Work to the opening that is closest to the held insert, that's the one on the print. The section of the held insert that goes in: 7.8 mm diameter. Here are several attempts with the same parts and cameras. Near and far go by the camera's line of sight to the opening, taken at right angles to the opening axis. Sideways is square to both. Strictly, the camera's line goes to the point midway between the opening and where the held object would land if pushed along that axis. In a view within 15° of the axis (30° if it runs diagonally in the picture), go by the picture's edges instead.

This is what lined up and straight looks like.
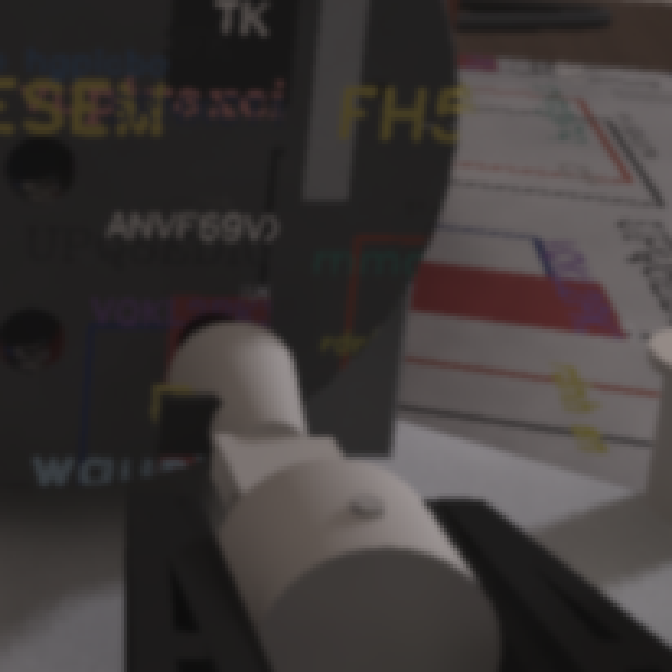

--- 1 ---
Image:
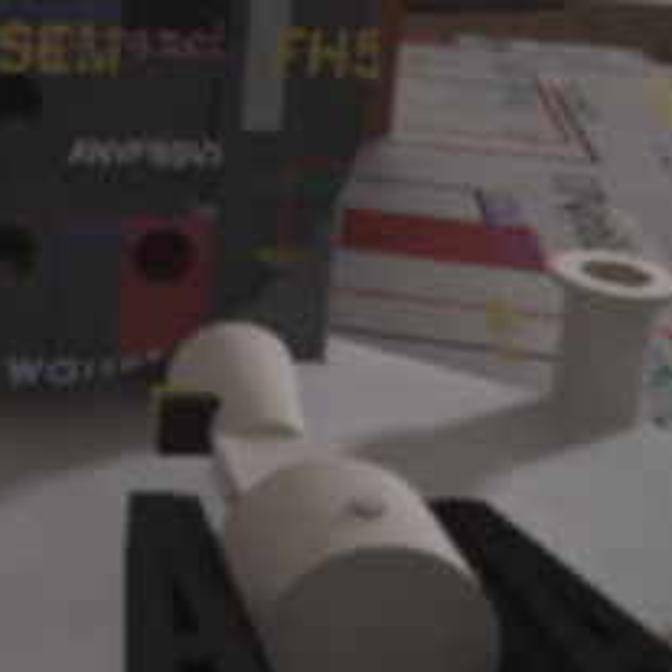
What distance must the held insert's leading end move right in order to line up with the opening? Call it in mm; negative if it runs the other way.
-0.2

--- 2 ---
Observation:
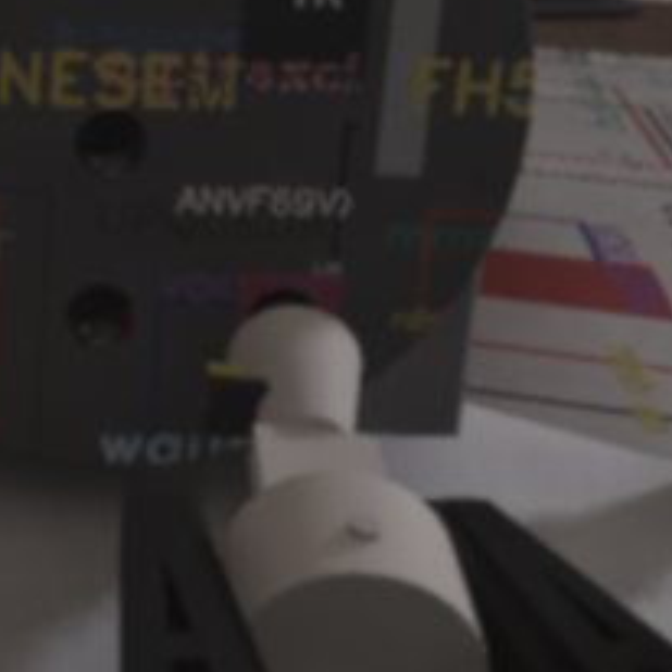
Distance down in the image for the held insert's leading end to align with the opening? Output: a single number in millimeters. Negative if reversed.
-0.2
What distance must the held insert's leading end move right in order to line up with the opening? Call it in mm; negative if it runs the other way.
0.1
